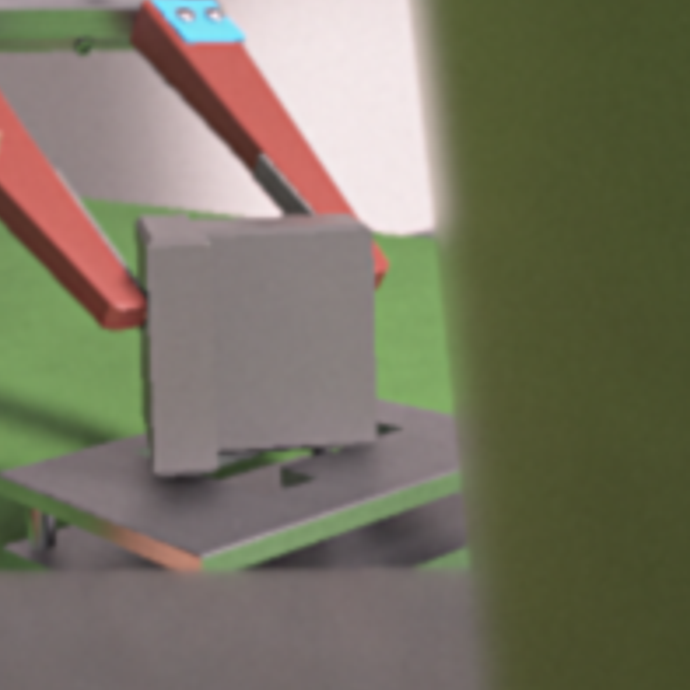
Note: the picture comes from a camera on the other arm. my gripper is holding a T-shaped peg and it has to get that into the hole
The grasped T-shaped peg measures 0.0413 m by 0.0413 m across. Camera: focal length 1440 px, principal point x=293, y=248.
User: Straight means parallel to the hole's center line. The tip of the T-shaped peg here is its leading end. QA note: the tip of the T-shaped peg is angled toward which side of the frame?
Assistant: Left

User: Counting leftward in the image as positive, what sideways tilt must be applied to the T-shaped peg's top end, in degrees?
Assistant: 3°

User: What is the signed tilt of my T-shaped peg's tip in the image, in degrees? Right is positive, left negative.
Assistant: -3°

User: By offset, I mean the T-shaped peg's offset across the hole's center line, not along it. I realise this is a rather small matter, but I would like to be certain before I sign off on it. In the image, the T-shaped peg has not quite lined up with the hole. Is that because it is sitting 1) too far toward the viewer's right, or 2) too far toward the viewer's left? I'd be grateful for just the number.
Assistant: 2

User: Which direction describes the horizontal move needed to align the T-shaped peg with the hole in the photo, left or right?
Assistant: Right

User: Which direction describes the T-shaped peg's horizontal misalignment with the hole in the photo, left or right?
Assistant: Left
